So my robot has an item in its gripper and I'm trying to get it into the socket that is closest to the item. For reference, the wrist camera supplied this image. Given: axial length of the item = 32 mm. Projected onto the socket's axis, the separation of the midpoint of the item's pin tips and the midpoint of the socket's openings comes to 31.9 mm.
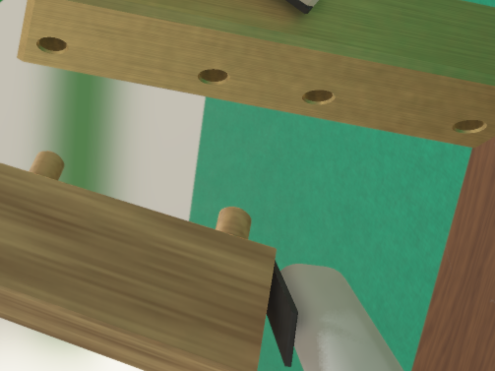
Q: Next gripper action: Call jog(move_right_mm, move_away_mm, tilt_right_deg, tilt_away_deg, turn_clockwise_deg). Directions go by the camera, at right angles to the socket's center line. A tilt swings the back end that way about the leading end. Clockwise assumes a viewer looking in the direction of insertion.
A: jog(-3.9, 4.8, 13, 14, 12)
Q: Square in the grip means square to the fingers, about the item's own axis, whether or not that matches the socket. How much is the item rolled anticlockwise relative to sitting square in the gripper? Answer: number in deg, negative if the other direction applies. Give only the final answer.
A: 1
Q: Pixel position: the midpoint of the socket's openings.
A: [133, 61]
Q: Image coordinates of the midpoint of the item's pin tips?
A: [140, 185]
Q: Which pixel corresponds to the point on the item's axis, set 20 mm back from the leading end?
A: [110, 272]
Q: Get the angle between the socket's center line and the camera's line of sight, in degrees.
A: 60
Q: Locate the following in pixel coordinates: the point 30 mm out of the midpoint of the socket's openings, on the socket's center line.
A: [122, 183]
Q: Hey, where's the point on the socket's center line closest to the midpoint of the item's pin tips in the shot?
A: [121, 191]
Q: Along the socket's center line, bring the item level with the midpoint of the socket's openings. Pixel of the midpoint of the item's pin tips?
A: [151, 52]
